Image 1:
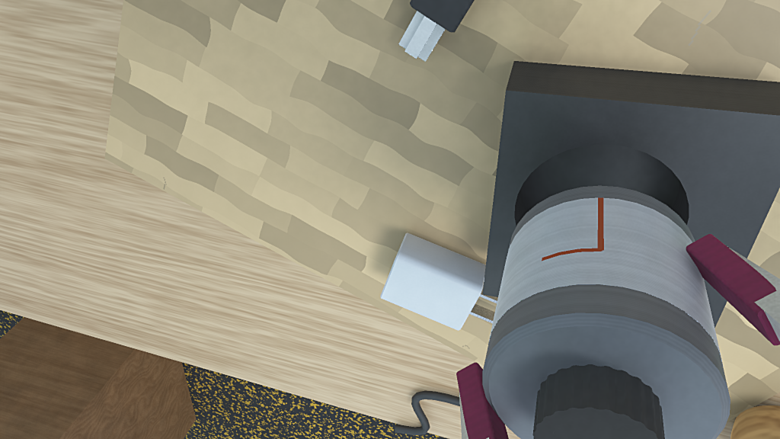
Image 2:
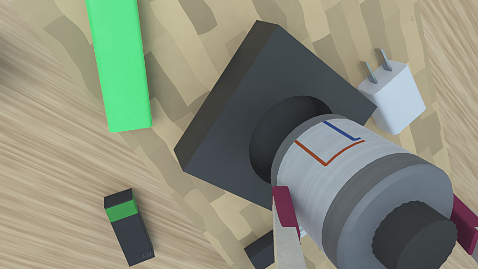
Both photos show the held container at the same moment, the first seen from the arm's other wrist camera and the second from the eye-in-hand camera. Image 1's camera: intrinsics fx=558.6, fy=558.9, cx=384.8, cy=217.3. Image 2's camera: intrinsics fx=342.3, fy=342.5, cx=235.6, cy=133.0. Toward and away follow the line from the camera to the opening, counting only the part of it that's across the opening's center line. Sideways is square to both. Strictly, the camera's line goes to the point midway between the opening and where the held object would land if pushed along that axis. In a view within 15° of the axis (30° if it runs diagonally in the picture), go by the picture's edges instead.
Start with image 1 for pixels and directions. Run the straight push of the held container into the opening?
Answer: No. Move the held container 1 mm away from the camera. Then guide it straight in.
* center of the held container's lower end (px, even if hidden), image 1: (597, 257)
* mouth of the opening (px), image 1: (597, 217)
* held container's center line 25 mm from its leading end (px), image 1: (597, 310)
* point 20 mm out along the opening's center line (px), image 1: (598, 251)
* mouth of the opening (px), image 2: (294, 143)
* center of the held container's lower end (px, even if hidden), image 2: (316, 162)
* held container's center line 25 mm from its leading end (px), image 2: (346, 187)
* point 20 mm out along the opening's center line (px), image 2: (312, 157)
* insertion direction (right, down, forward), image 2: [-0.34, -0.37, 0.86]
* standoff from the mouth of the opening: 24 mm
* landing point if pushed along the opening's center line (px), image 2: (294, 144)
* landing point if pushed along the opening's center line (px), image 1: (596, 215)
